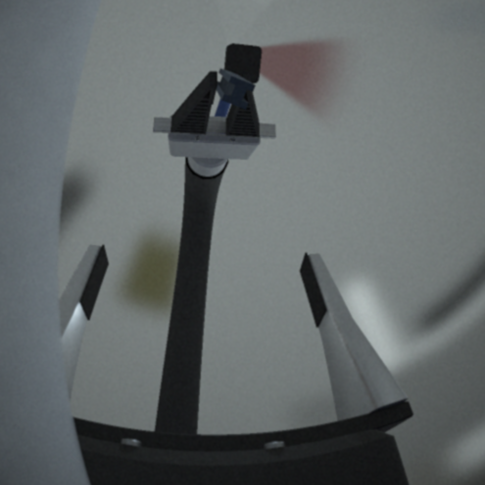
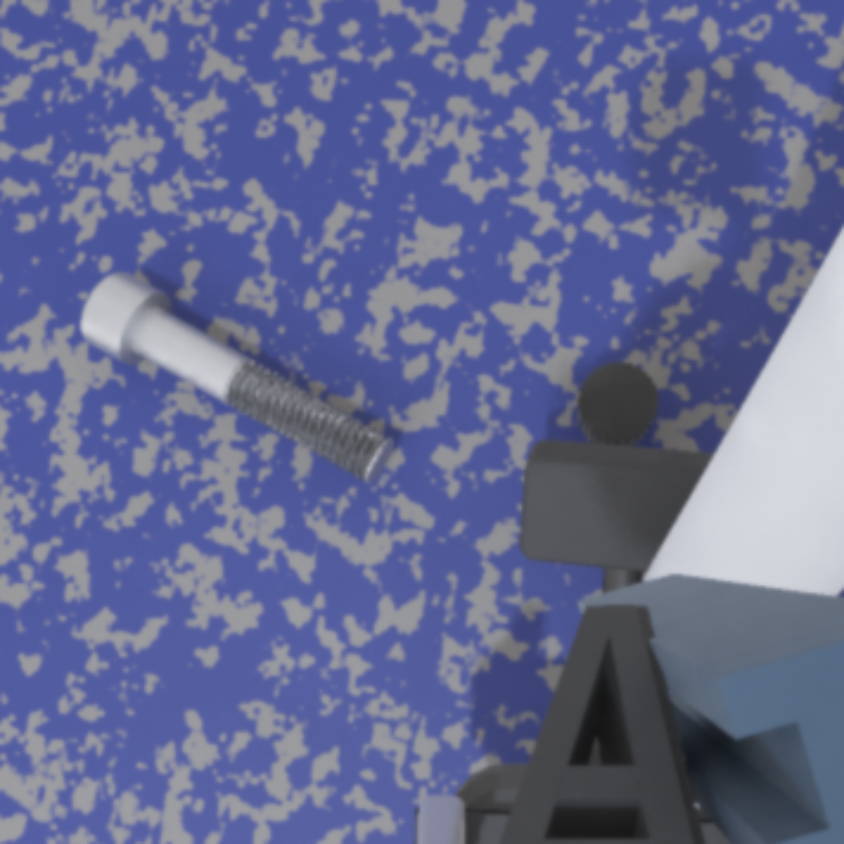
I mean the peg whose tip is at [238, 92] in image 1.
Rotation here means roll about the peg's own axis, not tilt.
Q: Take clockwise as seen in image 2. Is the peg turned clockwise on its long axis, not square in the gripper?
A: No
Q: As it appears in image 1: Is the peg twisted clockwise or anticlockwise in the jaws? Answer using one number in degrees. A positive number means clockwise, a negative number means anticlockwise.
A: 16
